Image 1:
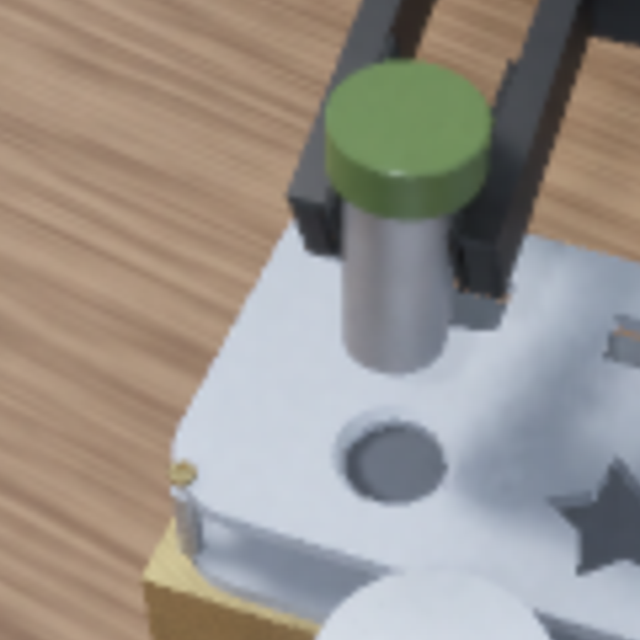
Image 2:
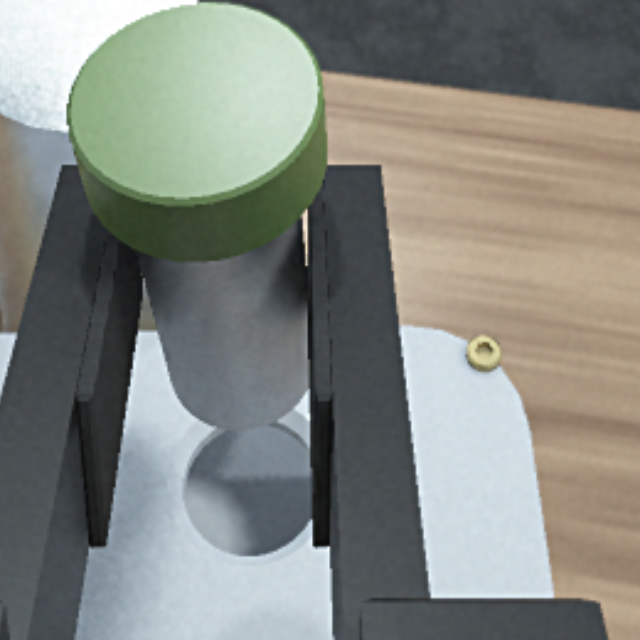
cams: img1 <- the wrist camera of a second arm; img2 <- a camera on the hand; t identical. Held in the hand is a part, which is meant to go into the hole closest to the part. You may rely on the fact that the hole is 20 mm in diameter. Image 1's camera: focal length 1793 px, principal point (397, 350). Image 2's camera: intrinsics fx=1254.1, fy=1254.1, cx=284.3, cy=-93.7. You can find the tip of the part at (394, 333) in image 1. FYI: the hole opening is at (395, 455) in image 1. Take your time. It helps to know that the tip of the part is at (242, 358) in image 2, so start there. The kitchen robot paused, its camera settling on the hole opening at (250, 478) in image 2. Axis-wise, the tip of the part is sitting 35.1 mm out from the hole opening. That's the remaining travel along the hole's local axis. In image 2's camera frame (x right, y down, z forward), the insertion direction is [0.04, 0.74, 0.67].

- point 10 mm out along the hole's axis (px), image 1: (396, 422)
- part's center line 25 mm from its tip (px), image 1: (400, 236)
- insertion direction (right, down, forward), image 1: [-0.02, 0.64, 0.77]
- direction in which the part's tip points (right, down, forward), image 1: [-0.05, 0.63, 0.78]
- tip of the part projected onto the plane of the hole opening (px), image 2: (256, 478)
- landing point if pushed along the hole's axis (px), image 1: (391, 453)

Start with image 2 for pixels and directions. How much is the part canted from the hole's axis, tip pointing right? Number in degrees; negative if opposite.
2

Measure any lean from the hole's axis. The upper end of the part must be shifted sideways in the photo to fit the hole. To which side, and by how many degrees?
Right, 2°

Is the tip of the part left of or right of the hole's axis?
right

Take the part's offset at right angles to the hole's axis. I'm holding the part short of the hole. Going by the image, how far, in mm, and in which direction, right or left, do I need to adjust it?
1 mm, left
